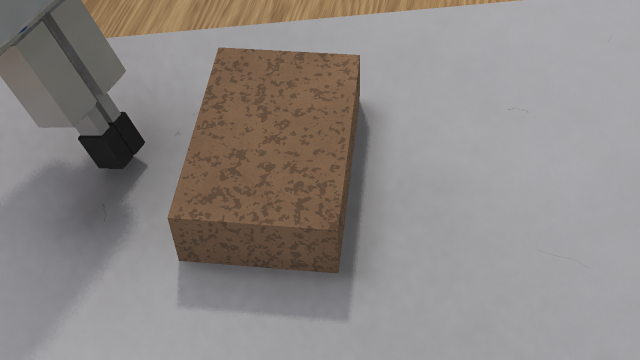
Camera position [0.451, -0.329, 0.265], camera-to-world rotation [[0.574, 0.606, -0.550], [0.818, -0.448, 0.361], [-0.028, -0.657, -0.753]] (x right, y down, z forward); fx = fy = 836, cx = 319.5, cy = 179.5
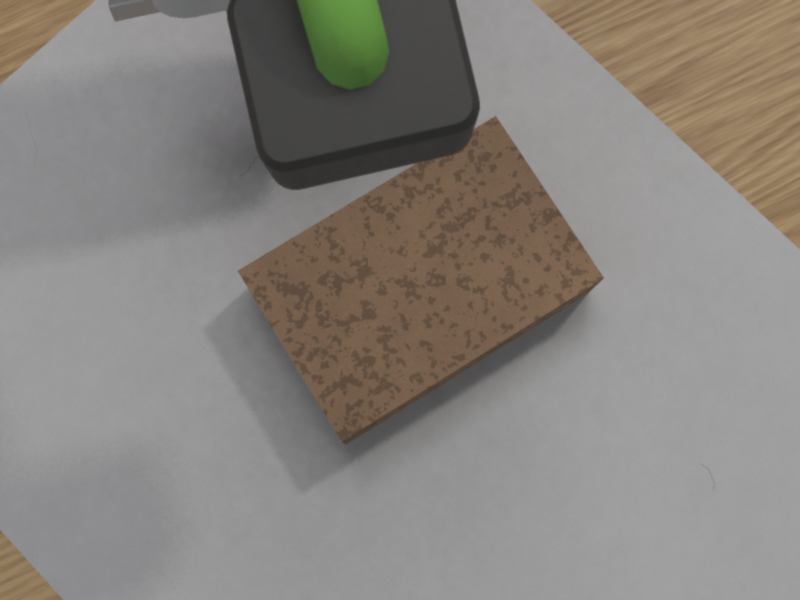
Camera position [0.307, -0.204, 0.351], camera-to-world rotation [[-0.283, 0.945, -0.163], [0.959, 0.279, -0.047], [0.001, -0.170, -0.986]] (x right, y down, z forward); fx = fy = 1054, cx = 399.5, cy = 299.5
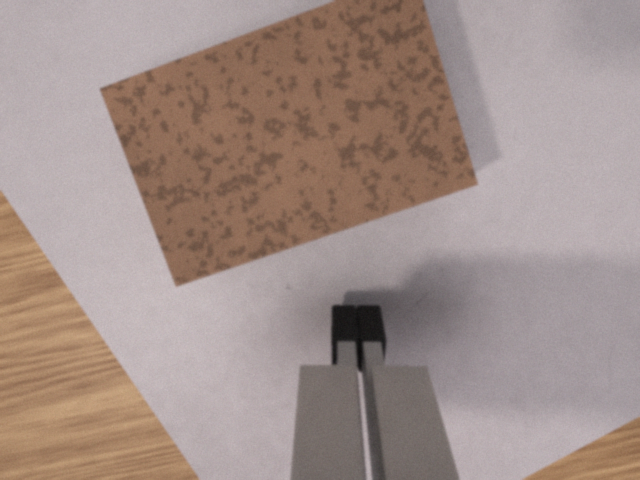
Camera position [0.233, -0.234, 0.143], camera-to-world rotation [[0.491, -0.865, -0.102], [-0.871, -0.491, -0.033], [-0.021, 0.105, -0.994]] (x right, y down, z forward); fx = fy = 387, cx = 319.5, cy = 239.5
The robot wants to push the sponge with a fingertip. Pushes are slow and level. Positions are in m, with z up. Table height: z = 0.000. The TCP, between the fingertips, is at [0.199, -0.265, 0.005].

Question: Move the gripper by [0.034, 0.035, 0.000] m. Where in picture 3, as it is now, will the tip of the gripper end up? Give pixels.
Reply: [317, 190]

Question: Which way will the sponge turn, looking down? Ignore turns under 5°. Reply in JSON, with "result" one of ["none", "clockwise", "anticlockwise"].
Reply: {"result": "none"}
